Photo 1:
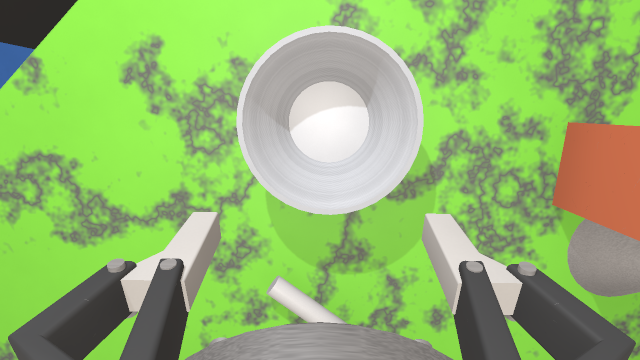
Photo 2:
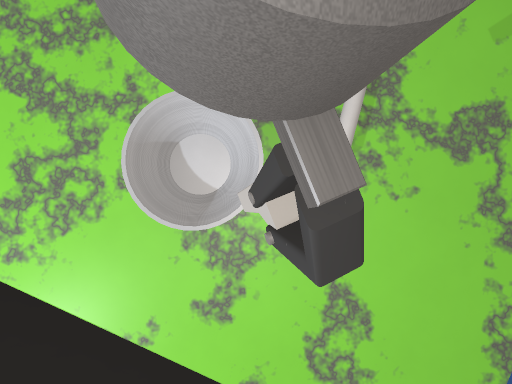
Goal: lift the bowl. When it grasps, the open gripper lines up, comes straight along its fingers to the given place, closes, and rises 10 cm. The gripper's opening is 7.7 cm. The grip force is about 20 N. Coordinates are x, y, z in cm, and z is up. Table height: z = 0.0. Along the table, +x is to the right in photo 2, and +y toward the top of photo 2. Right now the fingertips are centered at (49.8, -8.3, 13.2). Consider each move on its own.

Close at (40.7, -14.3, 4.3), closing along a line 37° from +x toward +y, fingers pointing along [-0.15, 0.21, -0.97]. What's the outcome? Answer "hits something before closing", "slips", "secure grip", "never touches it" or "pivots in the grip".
never touches it

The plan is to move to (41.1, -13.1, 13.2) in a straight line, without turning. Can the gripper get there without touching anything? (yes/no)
yes

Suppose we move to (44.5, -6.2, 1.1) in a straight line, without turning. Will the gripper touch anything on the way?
No

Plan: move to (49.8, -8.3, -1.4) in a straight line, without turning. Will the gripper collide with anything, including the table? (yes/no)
yes
